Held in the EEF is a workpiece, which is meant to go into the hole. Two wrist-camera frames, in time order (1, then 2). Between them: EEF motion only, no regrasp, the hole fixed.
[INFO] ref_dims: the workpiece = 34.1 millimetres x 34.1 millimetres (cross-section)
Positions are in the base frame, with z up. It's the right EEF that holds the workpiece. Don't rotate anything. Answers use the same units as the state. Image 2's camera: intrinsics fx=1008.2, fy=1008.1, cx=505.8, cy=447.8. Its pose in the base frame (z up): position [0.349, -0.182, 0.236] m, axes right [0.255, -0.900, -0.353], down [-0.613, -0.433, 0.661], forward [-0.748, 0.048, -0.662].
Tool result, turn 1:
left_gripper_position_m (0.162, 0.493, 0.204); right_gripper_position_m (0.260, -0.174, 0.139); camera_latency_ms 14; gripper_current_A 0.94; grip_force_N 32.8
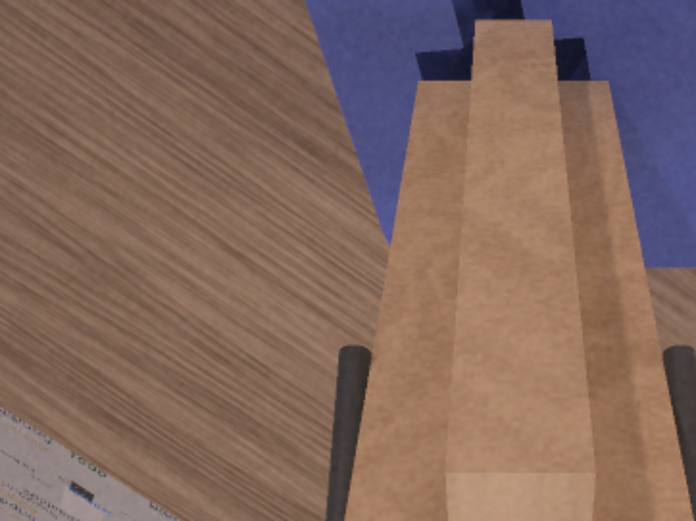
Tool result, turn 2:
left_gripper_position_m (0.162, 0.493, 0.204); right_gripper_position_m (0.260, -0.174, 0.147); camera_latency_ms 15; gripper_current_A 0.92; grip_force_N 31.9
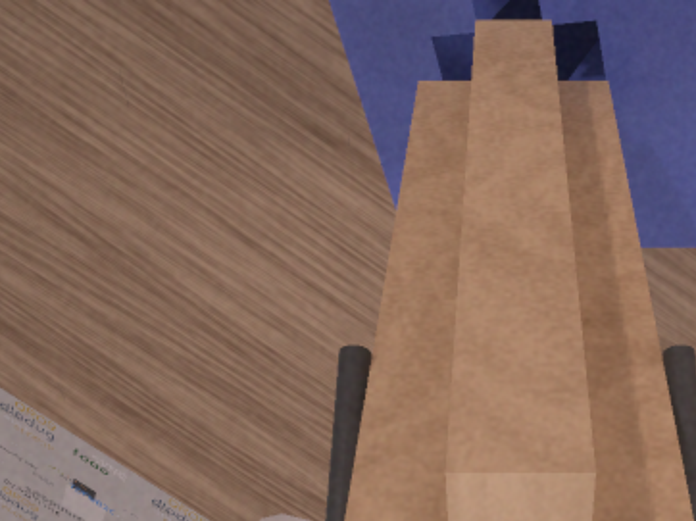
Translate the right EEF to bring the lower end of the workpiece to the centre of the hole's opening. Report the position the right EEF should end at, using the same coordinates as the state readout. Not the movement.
(0.261, -0.169, 0.131)
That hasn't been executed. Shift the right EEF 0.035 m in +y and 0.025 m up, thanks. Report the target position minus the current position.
(0.000, 0.035, 0.025)
